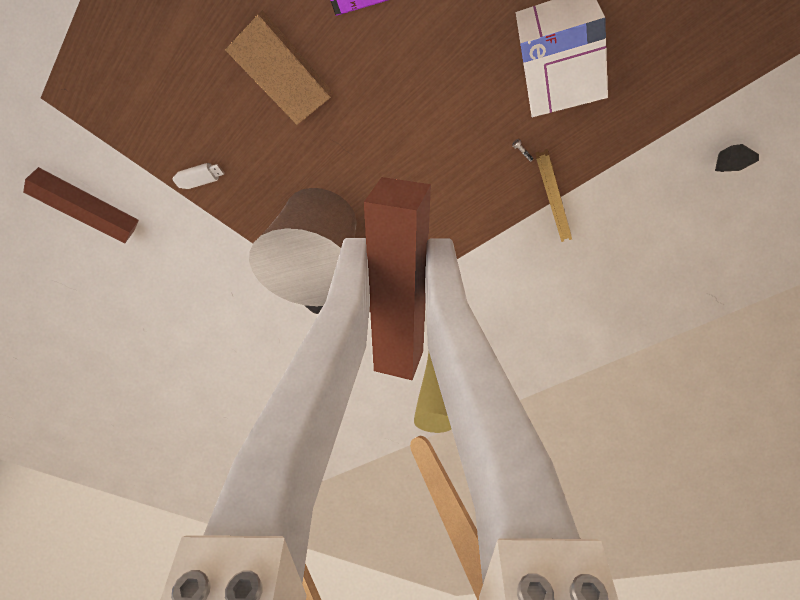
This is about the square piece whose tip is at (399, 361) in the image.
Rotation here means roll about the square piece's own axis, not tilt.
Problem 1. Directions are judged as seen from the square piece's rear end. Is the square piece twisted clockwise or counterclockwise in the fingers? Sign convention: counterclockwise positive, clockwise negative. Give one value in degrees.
-17
